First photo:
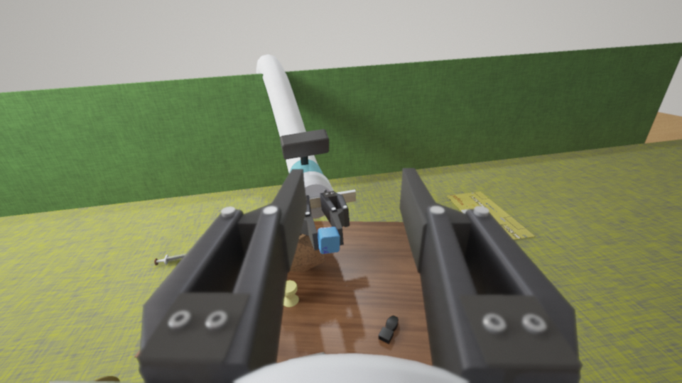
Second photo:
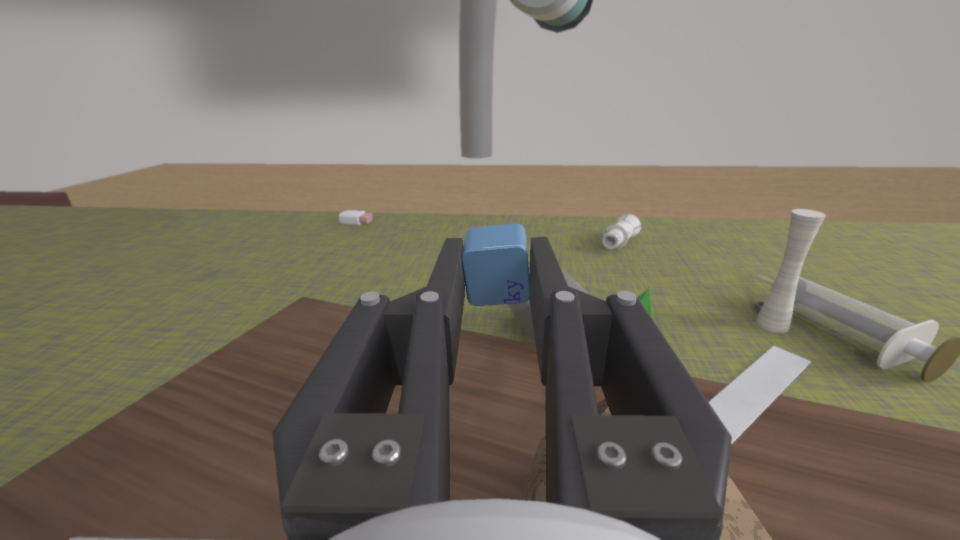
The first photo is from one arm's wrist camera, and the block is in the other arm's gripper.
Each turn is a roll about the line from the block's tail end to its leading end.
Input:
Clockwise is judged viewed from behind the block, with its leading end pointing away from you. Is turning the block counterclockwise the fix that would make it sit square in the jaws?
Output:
No
